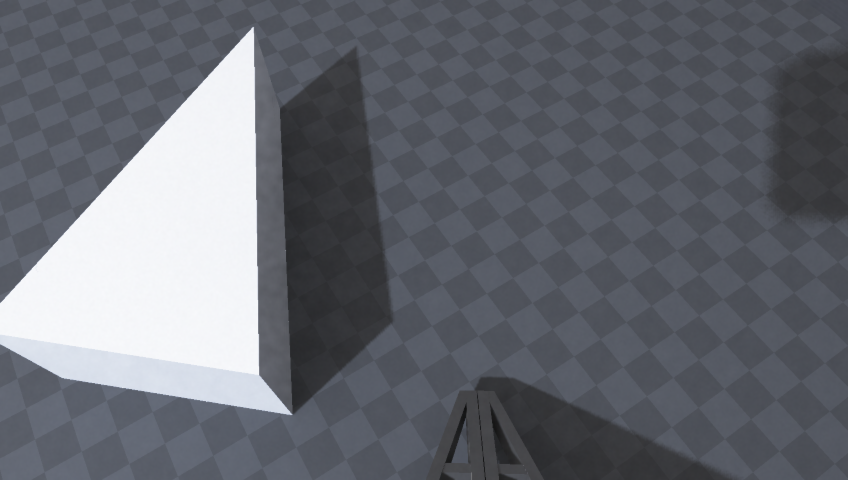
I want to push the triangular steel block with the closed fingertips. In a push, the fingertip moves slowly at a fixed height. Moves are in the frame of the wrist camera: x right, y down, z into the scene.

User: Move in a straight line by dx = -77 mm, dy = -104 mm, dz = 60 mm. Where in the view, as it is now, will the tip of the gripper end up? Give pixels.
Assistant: (225, 34)

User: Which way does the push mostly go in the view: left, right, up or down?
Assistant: up

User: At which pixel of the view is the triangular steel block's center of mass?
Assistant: (196, 253)

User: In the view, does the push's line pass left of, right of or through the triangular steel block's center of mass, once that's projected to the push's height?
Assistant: Right of it

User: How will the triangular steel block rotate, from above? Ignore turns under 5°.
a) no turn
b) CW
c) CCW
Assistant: c
